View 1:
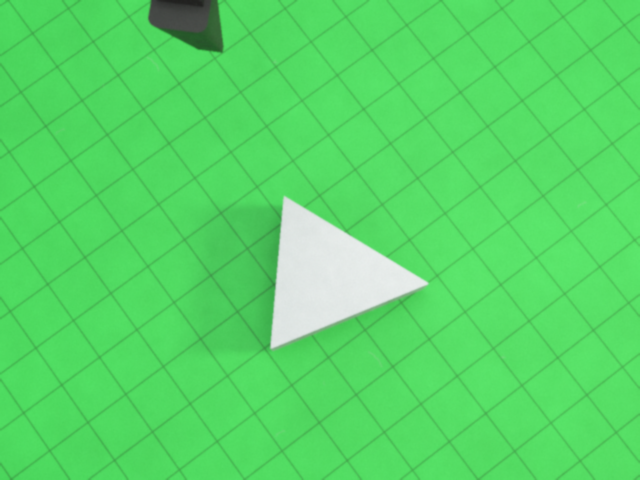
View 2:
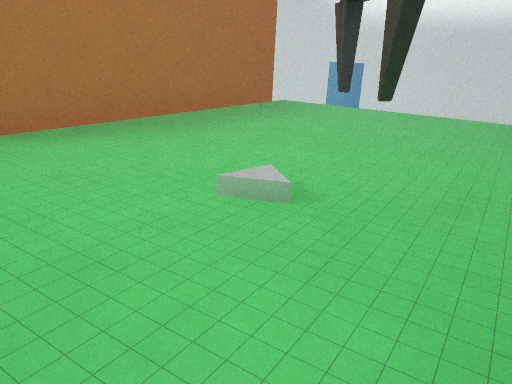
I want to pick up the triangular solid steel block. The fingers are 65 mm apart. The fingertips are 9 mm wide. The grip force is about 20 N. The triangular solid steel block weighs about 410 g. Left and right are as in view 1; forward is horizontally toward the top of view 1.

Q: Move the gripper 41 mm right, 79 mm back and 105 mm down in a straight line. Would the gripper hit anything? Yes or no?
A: Yes
